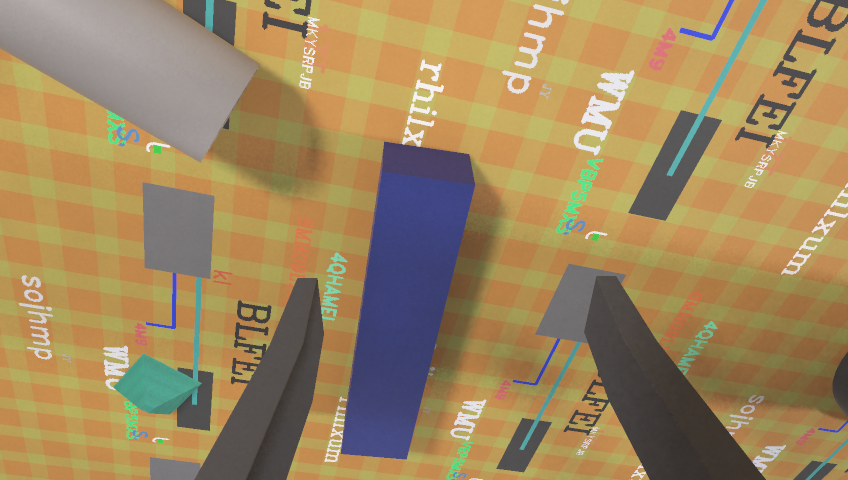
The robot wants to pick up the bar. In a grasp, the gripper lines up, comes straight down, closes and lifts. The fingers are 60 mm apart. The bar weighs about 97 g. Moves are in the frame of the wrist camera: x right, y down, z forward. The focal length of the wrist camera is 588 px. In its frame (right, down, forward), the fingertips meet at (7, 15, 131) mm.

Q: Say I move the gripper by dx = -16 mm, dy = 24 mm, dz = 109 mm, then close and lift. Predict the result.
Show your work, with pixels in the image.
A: Open fingertips: (327, 336) and (475, 334)
Their height above the table: 18 mm
Way in: clear.
The fingers overlap it by 5 mm from their tips.
Width at the pads: 33 mm
Once gripped, the pads press on it about 10° from head-on.
Weight: about 97 g
Center of mass: (397, 322), 2 mm horizontally from the middle of where it's gripped
The pads can hold that.
Answer: It's held firmly, and lifts cleanly.

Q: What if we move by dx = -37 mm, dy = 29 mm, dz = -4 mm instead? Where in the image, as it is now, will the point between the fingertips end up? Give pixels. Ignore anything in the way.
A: (287, 441)

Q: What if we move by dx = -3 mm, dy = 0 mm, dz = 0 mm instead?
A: (442, 306)

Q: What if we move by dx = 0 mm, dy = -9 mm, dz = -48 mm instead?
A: (474, 284)

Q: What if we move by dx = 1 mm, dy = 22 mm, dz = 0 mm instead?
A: (459, 406)

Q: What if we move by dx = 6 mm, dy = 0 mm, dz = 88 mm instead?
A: (460, 279)

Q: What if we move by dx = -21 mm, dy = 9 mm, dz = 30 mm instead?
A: (374, 328)

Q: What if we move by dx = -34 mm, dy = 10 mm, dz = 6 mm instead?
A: (310, 347)

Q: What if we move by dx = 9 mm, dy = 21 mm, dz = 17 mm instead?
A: (489, 382)
